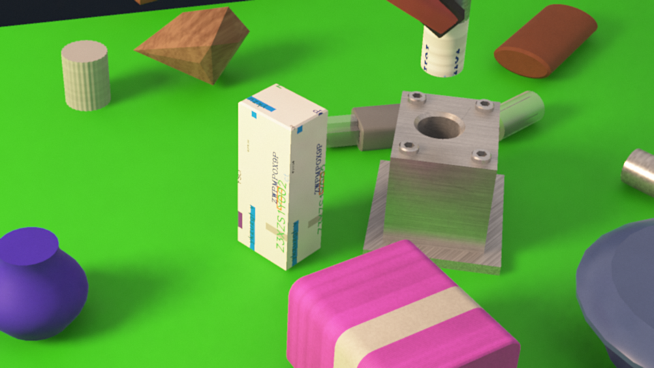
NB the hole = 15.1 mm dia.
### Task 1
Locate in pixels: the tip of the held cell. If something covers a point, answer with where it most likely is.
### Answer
[442, 65]
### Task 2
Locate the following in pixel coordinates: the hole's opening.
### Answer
[439, 124]
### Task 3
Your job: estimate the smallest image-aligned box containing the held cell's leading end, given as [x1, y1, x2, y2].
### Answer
[420, 53, 463, 78]
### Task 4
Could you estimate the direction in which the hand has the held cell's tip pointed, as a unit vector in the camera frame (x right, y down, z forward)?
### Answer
[-0.02, 0.76, 0.65]
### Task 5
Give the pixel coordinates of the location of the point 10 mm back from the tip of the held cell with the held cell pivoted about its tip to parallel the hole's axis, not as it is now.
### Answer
[445, 39]
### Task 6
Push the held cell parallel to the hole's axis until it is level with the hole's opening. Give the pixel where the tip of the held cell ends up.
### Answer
[435, 117]
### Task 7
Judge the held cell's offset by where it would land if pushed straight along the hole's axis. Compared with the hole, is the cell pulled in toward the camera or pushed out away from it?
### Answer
Pushed out
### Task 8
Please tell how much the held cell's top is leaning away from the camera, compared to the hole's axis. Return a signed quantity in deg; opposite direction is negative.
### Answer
-5
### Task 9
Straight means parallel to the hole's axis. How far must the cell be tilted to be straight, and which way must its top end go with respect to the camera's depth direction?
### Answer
5 degrees, top end away from the camera
